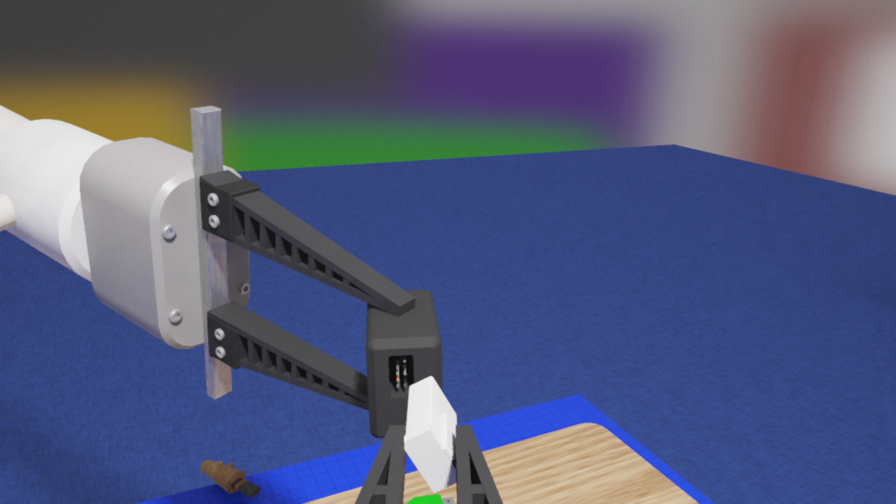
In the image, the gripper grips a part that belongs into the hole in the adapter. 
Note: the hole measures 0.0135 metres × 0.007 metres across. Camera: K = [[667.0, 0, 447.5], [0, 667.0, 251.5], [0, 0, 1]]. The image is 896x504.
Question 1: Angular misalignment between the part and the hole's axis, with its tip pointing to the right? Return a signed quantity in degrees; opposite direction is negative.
5.1
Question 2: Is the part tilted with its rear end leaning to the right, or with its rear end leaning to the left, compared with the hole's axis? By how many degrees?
5.1° left
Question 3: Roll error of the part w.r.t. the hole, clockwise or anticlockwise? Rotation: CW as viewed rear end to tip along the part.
Anticlockwise
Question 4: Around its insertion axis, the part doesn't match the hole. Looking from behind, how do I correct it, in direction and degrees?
Clockwise by 28.2°
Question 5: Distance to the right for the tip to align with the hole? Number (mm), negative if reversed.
-7.5
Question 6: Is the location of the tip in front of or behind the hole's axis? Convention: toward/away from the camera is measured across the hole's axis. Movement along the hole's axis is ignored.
In front
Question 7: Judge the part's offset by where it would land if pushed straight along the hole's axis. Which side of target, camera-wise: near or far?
Near.
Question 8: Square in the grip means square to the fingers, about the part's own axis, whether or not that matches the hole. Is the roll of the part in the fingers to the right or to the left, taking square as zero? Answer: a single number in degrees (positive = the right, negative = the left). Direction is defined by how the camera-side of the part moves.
-28.2
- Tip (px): [433, 401]
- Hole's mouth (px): [401, 376]
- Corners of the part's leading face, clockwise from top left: [408, 386], [431, 374], [457, 415], [434, 426]
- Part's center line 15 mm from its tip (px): [432, 438]
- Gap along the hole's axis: 23.1 mm
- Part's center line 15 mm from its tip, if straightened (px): [438, 438]
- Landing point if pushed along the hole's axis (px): [426, 355]
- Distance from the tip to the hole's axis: 9.5 mm
